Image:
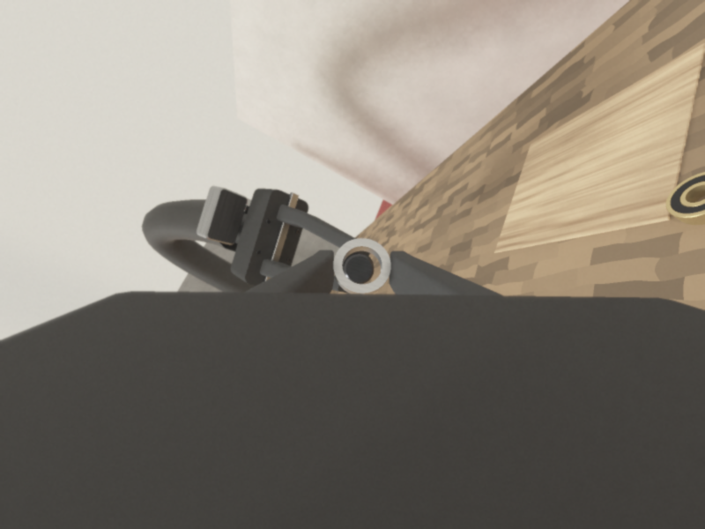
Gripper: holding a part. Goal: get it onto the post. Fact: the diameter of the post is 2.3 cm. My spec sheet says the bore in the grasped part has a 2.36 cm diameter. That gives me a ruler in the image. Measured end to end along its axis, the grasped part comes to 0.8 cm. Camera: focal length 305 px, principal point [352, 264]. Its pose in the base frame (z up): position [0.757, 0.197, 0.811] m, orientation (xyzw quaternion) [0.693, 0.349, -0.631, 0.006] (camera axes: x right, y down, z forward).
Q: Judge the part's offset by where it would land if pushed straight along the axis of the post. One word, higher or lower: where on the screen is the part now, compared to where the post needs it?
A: higher
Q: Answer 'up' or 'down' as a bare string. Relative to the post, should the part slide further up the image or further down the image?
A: down
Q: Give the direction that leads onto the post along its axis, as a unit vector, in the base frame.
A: [-0.88, -0.44, -0.18]
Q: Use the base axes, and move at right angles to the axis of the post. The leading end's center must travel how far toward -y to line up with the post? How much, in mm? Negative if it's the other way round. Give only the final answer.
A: 1.5
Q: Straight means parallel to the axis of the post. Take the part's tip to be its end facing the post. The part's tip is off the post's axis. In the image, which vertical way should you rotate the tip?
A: Up
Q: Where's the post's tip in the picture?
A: [359, 269]
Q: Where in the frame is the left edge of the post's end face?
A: [345, 269]
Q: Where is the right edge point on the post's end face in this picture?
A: [372, 269]
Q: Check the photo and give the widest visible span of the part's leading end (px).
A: 55
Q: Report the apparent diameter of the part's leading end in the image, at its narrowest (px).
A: 52
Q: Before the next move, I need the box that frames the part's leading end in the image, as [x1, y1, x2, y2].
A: [334, 243, 388, 295]
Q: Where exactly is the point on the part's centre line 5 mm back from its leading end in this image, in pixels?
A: [361, 266]
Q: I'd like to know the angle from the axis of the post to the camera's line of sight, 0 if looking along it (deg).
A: 3
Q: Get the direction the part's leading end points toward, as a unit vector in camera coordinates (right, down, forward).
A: [-0.01, 0.31, 0.95]
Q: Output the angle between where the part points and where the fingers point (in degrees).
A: 30
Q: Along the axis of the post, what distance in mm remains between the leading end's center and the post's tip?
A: Hard to tell when looking along the axis: roughly 32 to 56 mm. A look from the side would settle it.
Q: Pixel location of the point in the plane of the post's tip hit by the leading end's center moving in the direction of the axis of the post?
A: [359, 266]
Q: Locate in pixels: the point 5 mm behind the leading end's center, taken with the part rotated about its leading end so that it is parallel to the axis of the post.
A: [361, 269]
